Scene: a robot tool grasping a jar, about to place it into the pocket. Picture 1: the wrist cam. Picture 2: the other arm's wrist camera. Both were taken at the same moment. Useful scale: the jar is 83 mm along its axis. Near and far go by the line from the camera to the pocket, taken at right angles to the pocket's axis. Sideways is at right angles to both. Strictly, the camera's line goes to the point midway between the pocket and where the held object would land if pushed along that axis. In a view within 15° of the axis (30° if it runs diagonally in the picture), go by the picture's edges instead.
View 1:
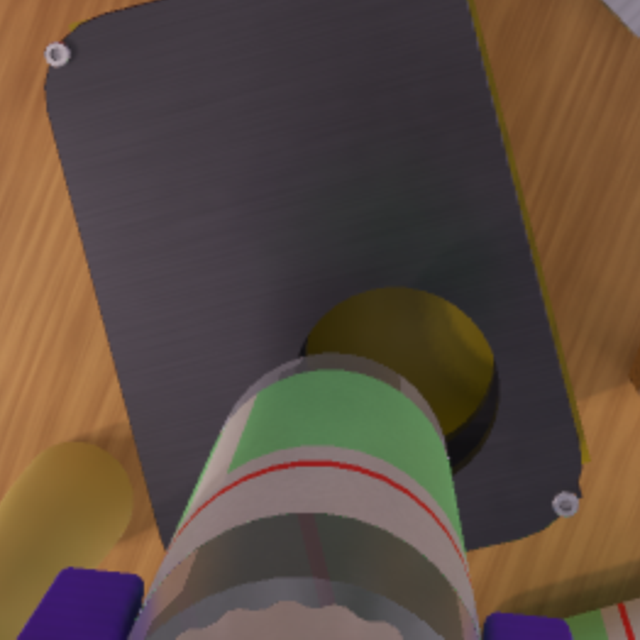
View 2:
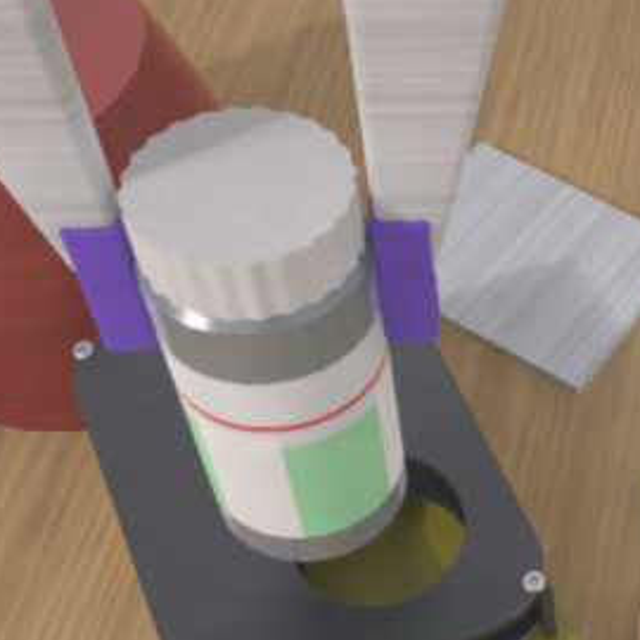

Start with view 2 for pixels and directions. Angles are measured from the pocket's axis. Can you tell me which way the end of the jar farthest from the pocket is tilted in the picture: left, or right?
Right

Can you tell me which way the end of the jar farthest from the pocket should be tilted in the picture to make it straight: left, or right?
Left

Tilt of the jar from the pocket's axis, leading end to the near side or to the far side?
near side
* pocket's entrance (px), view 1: (395, 389)
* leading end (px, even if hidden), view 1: (332, 466)
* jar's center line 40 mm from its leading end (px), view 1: (315, 605)
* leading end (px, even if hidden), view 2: (314, 488)
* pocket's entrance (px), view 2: (377, 528)
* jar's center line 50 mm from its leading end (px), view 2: (274, 327)
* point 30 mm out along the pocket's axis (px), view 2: (354, 458)
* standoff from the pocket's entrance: 25.2 mm
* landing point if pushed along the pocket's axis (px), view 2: (337, 545)
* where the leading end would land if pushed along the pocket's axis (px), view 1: (347, 402)
